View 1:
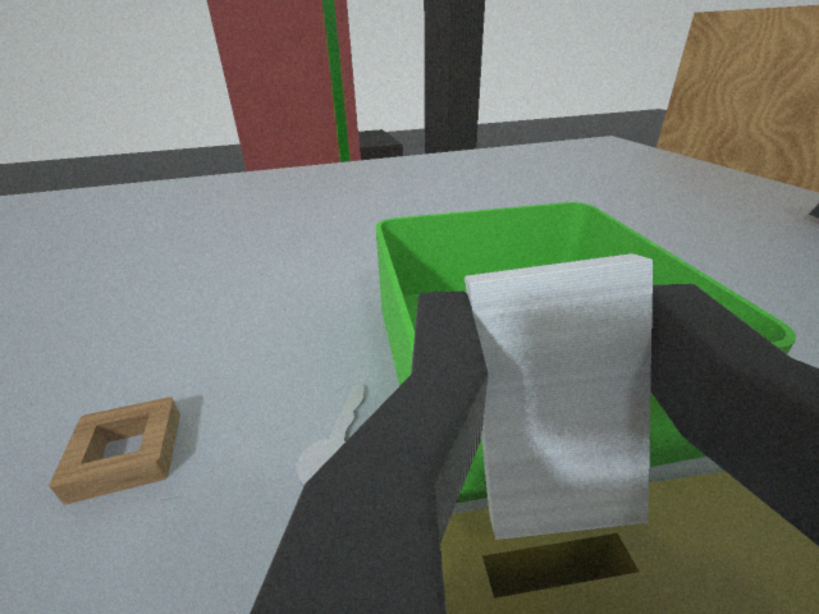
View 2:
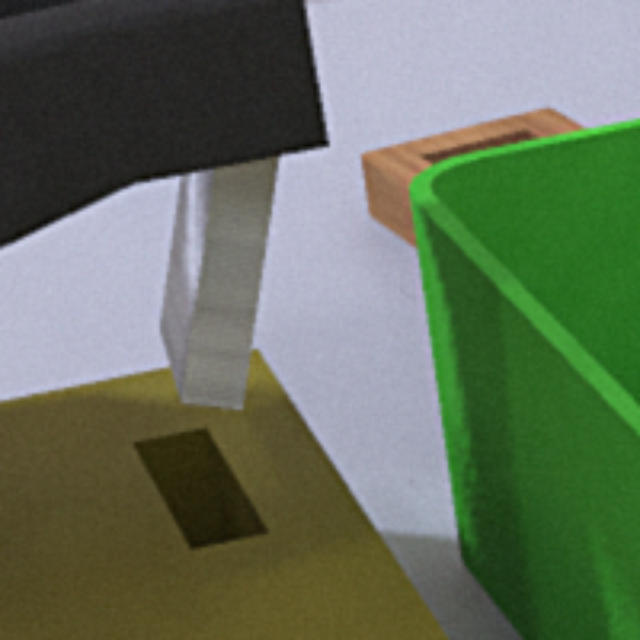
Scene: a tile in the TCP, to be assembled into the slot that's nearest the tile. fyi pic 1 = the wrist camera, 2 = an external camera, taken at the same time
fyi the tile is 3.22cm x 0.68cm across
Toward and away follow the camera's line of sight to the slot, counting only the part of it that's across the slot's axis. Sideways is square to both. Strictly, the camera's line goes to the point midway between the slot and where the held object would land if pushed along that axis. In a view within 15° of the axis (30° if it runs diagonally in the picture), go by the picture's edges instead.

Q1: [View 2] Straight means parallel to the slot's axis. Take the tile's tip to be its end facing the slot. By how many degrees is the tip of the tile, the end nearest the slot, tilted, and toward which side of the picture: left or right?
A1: 17° to the left

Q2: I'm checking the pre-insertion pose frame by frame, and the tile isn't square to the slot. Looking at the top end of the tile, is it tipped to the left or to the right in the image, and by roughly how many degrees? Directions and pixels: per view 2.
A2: To the right, about 17°

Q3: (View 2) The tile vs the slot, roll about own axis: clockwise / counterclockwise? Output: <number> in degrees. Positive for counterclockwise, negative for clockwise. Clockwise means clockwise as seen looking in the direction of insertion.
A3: -7

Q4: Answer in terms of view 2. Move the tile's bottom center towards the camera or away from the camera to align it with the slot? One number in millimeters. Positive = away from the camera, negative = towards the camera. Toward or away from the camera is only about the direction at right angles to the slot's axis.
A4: -0.3

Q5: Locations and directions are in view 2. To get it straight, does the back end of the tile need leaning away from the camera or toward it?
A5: Toward the camera

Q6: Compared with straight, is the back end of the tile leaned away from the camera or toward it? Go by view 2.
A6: Away from the camera
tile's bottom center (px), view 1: (565, 519)
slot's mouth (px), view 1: (559, 563)
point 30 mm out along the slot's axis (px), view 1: (585, 485)
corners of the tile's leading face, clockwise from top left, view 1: (489, 516), (631, 500), (648, 523), (495, 540)
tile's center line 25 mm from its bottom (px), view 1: (560, 419)
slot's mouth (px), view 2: (198, 486)
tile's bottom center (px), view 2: (199, 370)
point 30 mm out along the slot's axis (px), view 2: (156, 245)
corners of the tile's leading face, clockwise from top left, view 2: (158, 331), (216, 339), (242, 411), (181, 403)
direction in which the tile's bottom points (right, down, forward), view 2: [-0.20, 0.92, 0.33]
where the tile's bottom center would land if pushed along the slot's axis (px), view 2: (218, 482)
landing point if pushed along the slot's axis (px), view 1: (555, 553)
